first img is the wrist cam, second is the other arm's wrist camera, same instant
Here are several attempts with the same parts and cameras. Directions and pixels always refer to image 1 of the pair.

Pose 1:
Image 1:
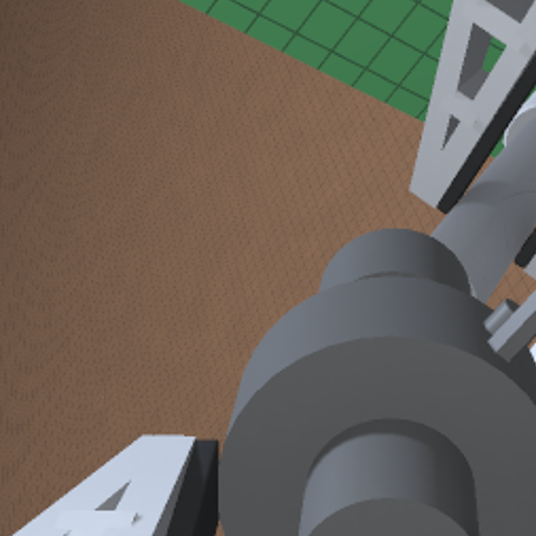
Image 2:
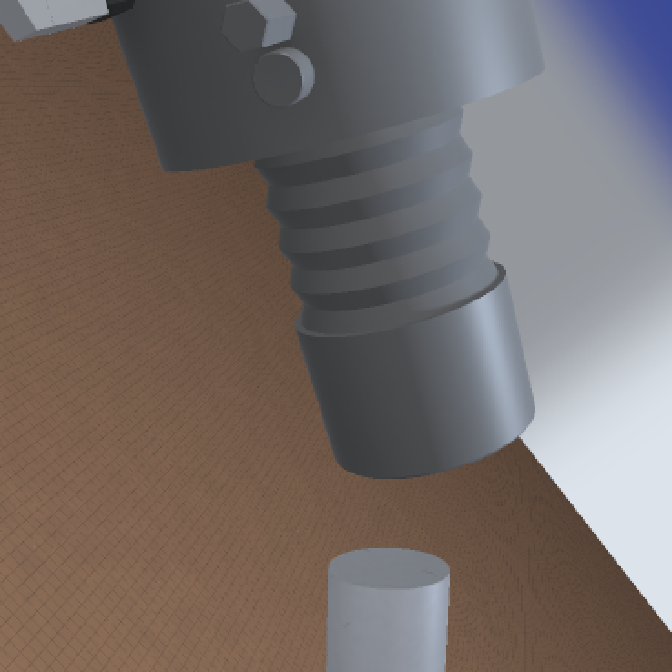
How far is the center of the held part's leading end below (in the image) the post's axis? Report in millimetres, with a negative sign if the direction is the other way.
-6.6
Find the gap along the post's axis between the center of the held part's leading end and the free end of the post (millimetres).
14.2

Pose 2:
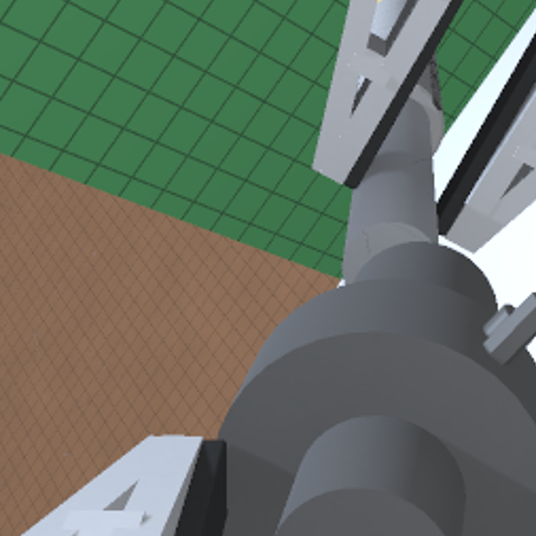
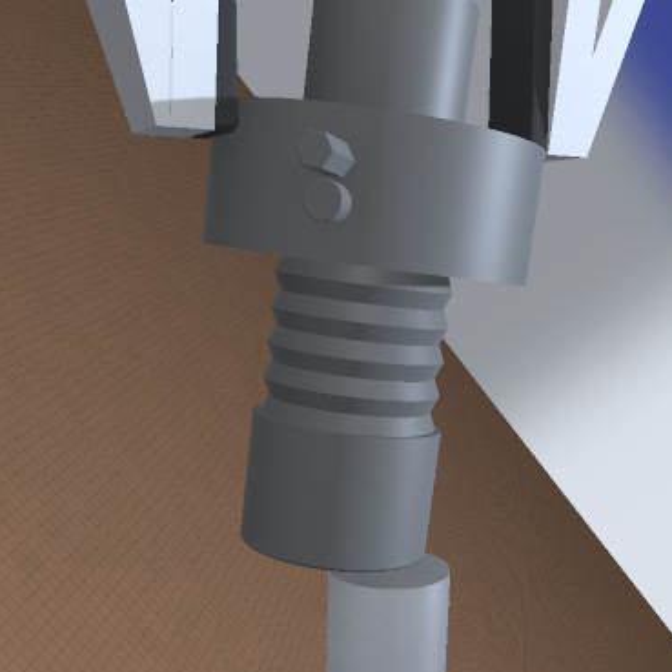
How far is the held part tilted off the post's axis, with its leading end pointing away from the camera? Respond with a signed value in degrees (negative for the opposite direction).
0
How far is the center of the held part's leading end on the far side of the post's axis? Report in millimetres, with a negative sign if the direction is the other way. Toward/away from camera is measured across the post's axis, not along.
4.8
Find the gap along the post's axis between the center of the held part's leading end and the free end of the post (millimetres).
1.3
